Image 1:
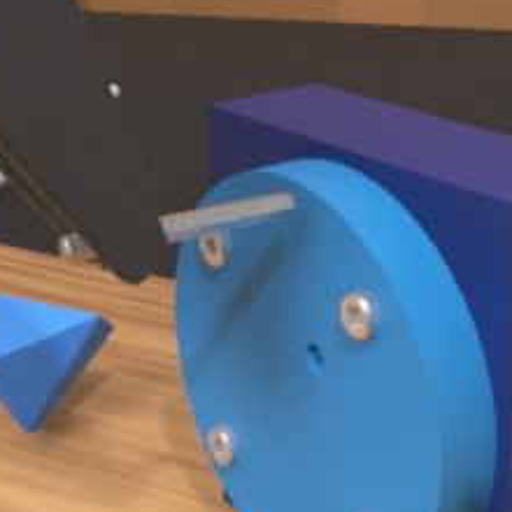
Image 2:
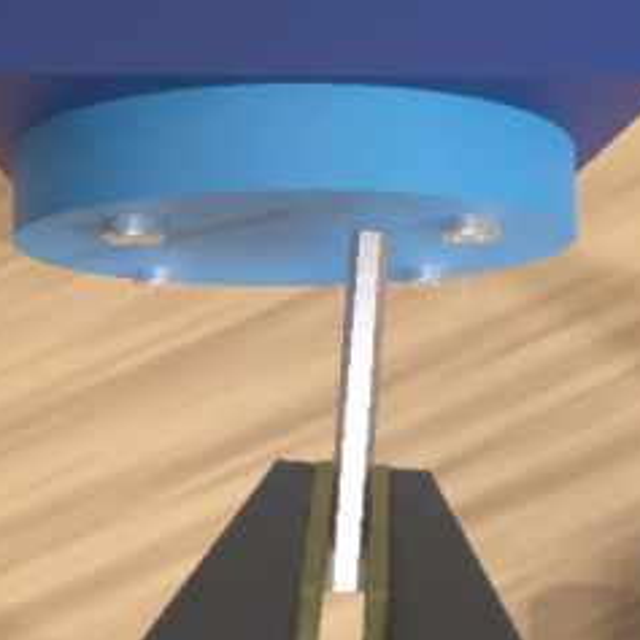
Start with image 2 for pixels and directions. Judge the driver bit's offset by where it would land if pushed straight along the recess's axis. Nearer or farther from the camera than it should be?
nearer
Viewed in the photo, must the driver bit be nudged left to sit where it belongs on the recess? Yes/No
Yes
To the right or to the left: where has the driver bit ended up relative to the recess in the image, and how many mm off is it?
To the right, 1.7 mm
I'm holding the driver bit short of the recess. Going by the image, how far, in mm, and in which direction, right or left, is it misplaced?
1.7 mm, right
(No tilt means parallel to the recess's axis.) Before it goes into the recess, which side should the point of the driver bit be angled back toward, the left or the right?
It should be angled back toward the left.
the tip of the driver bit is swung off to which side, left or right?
right
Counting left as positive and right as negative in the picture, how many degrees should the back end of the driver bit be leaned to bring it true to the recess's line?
-5.3°
